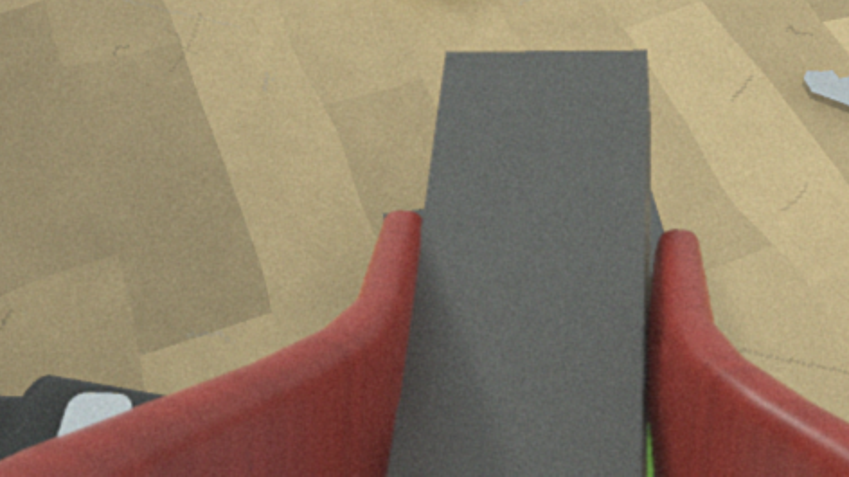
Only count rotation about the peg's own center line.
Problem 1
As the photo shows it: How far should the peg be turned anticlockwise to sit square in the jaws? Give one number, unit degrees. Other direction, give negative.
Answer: -7

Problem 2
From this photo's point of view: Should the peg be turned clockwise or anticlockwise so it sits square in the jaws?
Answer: clockwise

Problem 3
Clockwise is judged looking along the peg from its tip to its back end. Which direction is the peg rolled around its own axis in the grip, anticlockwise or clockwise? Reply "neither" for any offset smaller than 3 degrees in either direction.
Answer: clockwise
